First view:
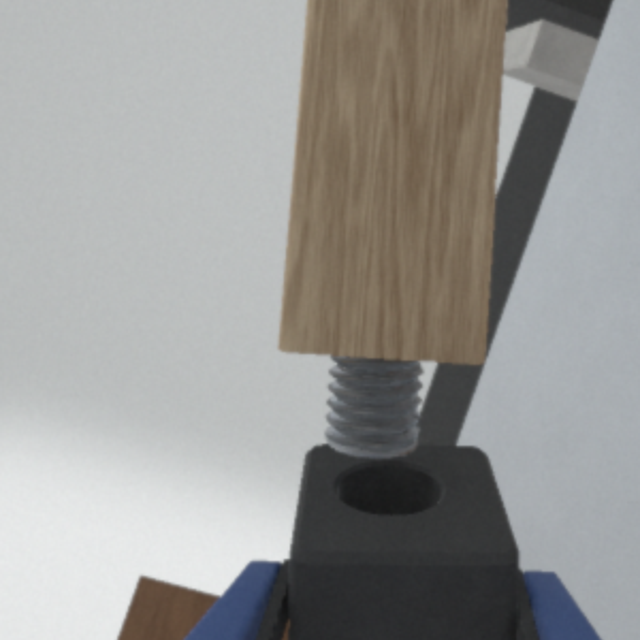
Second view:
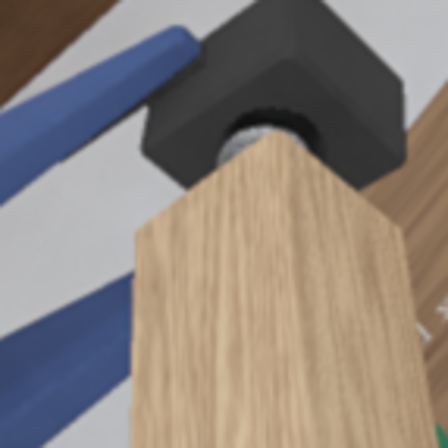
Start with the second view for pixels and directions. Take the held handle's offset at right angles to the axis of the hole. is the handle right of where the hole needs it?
no
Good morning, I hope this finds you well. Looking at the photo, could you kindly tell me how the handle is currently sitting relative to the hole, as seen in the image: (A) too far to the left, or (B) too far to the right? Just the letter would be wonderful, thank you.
A
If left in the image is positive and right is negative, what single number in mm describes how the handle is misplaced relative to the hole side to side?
+1.5 mm
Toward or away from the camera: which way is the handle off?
Toward the camera
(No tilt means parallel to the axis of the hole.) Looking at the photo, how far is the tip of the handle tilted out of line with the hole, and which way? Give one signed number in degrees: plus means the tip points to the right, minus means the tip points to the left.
-6°
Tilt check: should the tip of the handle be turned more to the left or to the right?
right
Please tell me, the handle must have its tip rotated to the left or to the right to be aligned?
To the right.
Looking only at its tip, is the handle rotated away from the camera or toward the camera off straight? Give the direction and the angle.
Away from the camera, 2°
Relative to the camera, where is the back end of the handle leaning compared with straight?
Toward the camera
